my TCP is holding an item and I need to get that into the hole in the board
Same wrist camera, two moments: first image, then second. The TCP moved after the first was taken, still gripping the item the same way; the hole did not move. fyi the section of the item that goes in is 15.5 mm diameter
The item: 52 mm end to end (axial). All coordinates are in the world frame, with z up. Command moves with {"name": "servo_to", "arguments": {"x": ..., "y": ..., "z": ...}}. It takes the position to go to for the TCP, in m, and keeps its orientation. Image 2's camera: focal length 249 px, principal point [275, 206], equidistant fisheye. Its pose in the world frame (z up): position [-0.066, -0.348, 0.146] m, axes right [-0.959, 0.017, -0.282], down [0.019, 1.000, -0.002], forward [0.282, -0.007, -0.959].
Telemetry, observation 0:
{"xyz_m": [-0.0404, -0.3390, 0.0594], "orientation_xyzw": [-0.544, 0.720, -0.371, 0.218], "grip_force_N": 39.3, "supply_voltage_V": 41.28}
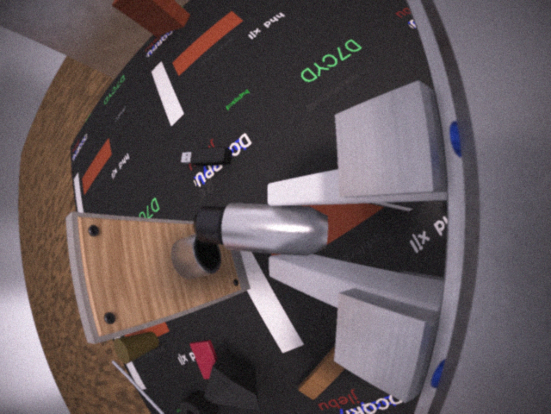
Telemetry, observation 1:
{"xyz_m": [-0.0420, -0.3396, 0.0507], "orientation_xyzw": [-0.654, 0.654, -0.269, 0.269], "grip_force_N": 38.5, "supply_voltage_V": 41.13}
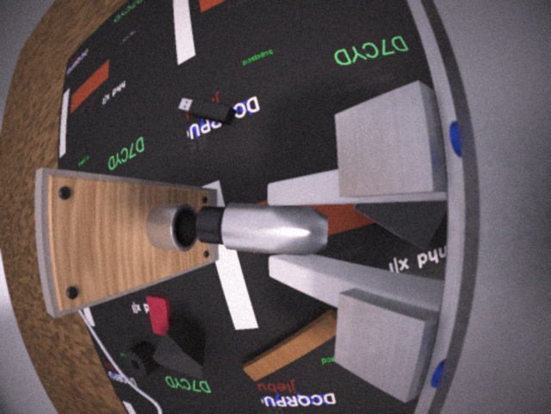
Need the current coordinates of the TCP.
[-0.0420, -0.3396, 0.0507]
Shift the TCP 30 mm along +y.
{"name": "servo_to", "arguments": {"x": -0.0420, "y": -0.3096, "z": 0.0507}}
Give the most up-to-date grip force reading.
38.5 N
